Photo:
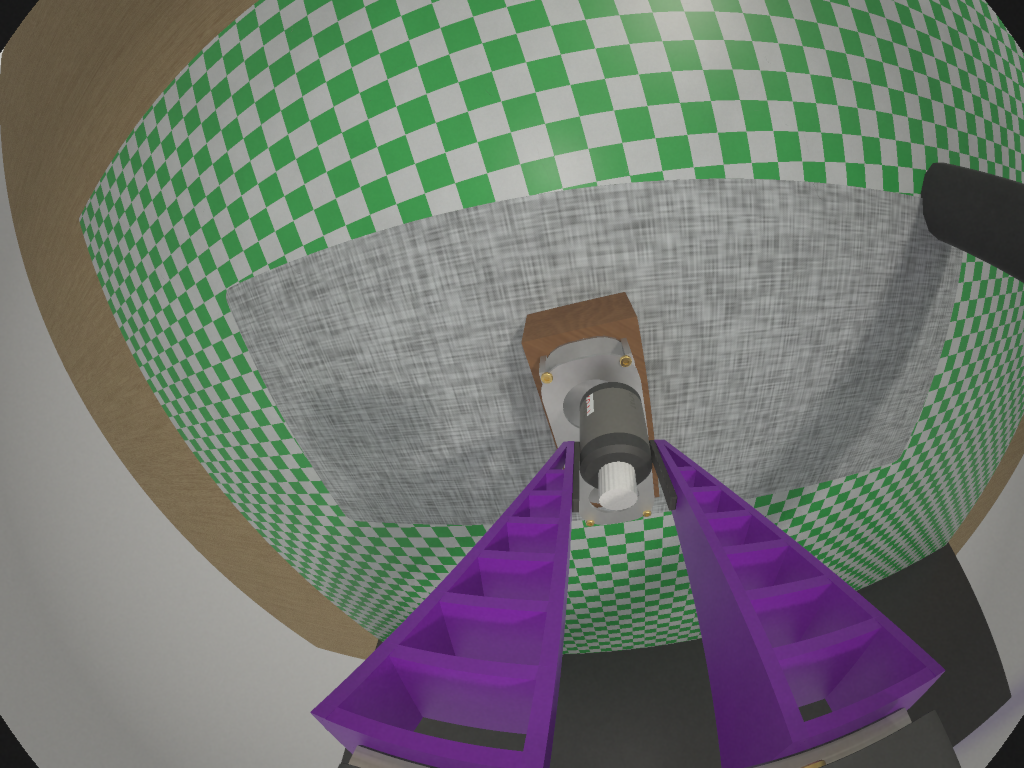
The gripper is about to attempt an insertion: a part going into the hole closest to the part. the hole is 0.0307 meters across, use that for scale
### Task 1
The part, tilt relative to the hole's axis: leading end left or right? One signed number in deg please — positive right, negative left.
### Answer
3
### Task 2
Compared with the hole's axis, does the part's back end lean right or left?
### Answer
Left
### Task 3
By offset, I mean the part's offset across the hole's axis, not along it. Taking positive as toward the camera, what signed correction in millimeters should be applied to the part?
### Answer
-8 mm
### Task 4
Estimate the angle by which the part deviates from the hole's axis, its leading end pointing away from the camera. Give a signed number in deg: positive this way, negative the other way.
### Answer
-6
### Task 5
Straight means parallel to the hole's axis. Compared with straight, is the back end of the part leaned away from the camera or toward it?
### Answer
Away from the camera
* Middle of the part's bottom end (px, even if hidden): [610, 403]
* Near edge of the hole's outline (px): [590, 380]
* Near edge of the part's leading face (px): [607, 383]
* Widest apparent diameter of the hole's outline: 63 px
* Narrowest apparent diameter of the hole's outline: 51 px
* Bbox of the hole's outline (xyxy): [563, 379, 625, 431]
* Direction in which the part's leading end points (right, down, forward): [0.13, -0.62, 0.77]
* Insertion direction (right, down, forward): [0.11, -0.53, 0.84]
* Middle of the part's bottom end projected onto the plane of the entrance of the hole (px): [608, 390]
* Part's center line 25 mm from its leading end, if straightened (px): [616, 440]
